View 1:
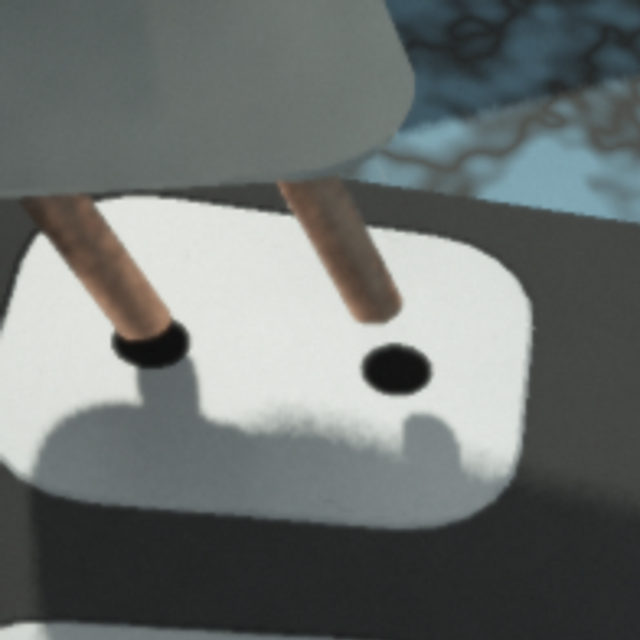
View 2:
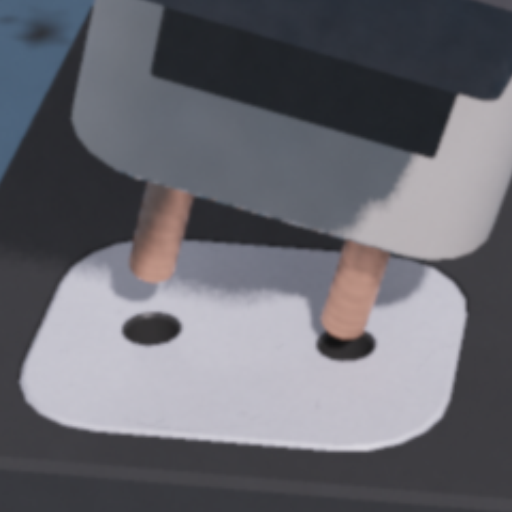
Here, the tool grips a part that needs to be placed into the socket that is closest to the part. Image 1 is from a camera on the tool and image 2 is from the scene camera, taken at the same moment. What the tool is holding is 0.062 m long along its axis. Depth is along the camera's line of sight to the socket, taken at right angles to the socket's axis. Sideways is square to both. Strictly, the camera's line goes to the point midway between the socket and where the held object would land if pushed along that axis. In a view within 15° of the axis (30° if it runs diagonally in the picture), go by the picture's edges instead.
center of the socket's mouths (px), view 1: [277, 355]
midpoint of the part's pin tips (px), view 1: [264, 319]
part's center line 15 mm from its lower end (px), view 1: [159, 152]
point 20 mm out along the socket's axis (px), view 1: [208, 168]
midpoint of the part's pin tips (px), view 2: [246, 297]
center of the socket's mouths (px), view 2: [248, 336]
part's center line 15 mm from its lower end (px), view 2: [279, 183]
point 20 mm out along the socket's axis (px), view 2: [242, 158]
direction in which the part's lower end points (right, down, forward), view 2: [-0.27, 0.71, 0.65]
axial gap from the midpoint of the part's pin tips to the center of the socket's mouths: 4.5 mm
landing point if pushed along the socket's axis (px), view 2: [248, 336]
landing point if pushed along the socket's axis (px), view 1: [277, 355]
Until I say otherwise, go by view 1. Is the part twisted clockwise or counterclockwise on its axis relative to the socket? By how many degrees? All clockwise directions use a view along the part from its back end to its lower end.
0.0°
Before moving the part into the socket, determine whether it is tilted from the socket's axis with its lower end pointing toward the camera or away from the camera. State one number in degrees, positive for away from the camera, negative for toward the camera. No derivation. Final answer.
-12.9
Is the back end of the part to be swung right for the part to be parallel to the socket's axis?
yes
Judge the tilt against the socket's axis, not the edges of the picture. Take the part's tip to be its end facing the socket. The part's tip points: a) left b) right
b
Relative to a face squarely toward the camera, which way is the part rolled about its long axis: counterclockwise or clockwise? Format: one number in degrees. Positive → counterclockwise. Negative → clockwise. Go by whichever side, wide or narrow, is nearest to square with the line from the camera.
-31.0
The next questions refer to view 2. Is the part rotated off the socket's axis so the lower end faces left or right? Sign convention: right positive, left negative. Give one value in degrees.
-13.1
